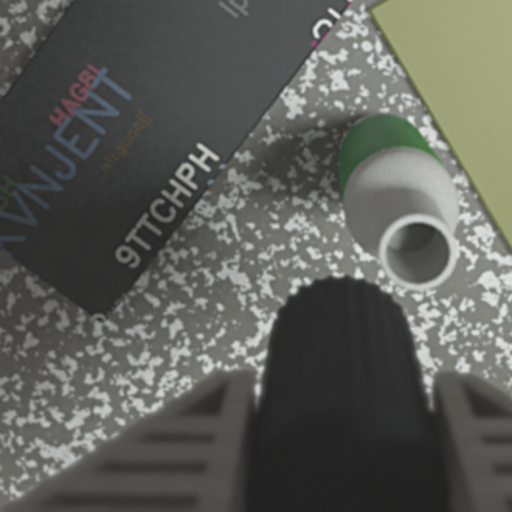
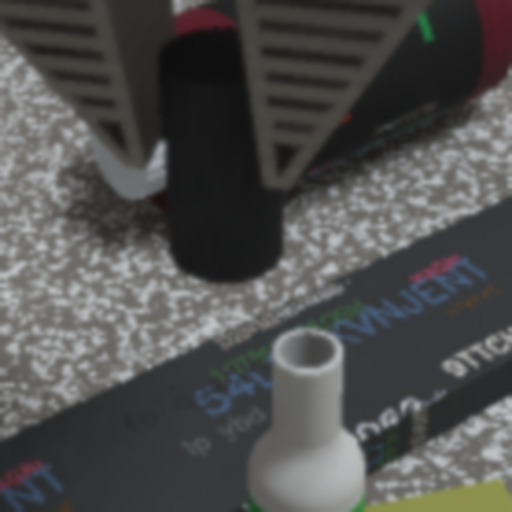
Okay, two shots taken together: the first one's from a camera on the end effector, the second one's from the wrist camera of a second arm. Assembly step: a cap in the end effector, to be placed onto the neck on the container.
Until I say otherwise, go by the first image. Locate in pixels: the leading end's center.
(340, 344)
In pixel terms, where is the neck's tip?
(418, 253)
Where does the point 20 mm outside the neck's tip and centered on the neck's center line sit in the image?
(438, 308)
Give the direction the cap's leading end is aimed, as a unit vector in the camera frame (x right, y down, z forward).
[0.02, -0.11, 0.99]
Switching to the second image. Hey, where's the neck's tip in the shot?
(307, 350)
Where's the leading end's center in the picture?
(227, 250)
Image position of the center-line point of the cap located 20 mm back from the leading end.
(222, 126)
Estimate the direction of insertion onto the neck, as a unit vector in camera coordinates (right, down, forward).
[0.04, 0.78, 0.62]
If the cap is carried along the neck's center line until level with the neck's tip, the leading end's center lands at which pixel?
(230, 357)
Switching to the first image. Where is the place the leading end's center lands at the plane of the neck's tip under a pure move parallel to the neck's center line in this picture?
(337, 285)
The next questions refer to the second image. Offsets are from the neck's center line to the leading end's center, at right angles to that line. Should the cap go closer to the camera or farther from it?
Farther
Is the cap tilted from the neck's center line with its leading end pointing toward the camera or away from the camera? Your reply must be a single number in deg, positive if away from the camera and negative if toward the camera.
-0.5
